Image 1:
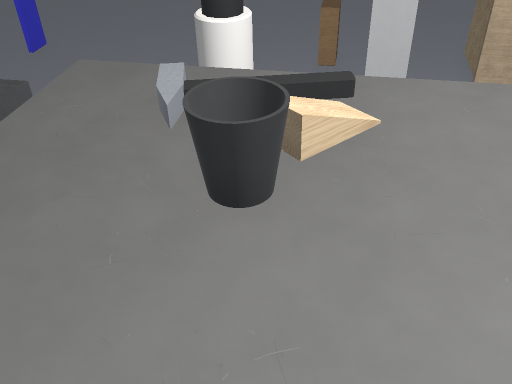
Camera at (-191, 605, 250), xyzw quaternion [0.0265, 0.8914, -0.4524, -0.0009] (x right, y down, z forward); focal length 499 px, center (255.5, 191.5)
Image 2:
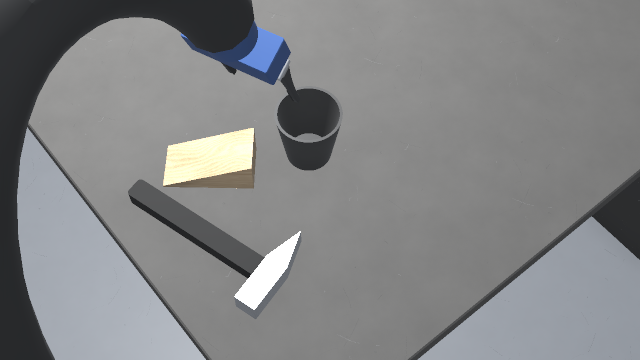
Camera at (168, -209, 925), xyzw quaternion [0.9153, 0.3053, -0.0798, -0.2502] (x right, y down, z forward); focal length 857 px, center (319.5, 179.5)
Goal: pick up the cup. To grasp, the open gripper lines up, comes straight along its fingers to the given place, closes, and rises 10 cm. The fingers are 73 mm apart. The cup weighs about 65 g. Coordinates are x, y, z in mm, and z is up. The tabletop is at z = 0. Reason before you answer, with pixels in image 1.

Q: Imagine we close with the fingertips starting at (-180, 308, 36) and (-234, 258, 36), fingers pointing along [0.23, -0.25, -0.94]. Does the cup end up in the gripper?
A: Open fingertips: (228, 190) and (294, 151)
Their height above the table: 36 mm
Way in: clear.
The fingers overlap it by 19 mm from their tips.
They only catch its edge, so the first finger pushes it aside.
Answer: No.
